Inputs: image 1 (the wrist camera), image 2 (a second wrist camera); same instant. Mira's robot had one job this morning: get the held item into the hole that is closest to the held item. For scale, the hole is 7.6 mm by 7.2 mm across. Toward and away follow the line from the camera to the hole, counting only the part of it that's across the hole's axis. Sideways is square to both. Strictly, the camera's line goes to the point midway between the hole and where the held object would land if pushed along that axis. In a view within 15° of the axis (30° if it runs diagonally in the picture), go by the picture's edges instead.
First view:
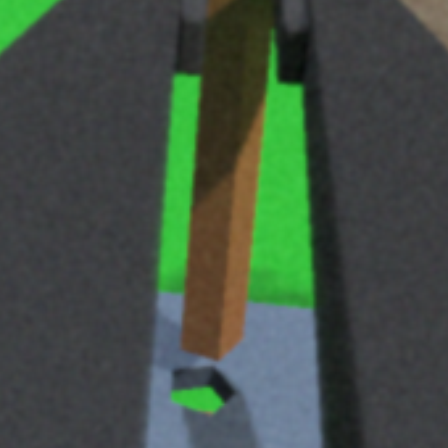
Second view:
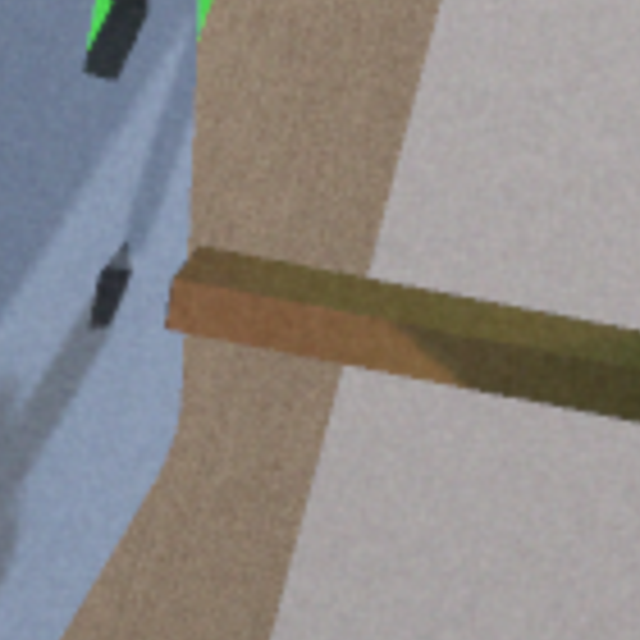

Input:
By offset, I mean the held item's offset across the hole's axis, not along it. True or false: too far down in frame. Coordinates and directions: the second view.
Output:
False

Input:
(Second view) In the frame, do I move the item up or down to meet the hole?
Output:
down

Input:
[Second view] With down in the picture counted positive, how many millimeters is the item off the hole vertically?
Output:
-1 mm

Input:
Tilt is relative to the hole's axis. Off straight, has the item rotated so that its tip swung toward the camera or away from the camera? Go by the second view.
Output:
Away from the camera

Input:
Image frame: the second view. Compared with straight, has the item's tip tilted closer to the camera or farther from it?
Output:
Farther from the camera.

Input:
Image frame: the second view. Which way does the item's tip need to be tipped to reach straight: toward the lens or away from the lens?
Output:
Toward the lens, by 4°.

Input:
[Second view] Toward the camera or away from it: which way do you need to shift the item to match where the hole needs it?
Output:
Toward
